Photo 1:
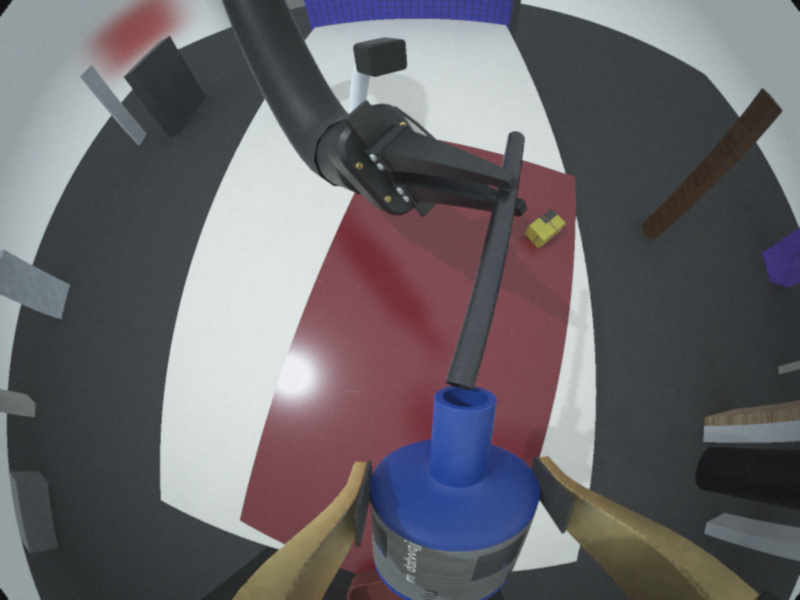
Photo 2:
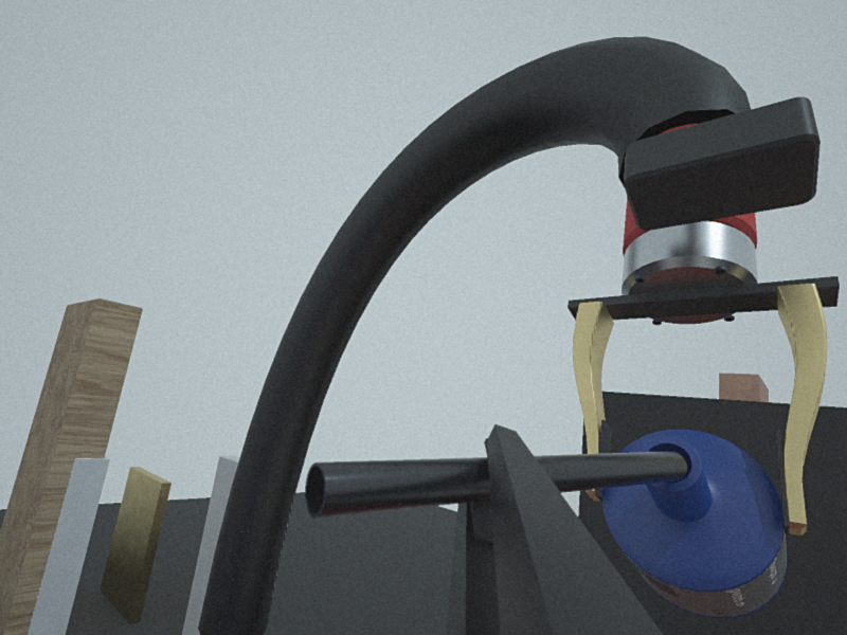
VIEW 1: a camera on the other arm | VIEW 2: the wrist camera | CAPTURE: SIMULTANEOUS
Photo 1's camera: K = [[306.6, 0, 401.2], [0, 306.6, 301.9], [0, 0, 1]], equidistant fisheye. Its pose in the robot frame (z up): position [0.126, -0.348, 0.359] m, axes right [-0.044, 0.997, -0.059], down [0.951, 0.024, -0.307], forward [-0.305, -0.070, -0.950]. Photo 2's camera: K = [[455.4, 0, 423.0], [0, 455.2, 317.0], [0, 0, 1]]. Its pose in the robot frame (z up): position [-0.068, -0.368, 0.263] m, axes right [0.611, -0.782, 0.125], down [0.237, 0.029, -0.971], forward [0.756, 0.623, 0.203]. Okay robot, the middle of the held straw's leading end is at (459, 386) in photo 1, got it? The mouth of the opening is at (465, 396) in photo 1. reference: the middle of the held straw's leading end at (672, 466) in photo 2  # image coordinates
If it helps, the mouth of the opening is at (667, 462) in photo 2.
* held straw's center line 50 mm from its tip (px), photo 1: (492, 261)
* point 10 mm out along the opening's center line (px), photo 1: (468, 368)
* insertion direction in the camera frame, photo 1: [-0.02, 0.99, 0.12]
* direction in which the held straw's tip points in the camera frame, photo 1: [-0.33, 0.88, -0.34]
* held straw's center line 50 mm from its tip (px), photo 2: (586, 471)
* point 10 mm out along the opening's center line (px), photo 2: (662, 450)
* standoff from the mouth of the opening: 2.9 mm
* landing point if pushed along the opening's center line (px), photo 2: (673, 469)
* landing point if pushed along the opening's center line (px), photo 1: (458, 393)
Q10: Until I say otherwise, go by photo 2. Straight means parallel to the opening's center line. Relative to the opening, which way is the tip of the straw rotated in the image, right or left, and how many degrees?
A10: Right, 27 degrees
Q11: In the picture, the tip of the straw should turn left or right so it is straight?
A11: left
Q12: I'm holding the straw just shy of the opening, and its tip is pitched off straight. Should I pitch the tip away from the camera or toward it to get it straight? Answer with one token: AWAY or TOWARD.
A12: TOWARD
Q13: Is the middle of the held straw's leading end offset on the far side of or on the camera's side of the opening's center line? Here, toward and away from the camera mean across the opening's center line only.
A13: camera's side
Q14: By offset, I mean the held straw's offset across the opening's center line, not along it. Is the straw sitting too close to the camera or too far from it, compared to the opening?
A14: Too close
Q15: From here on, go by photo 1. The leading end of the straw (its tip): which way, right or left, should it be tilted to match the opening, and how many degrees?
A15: Right, 12°
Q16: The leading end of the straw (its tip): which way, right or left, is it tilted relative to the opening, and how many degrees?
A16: Left, 12°
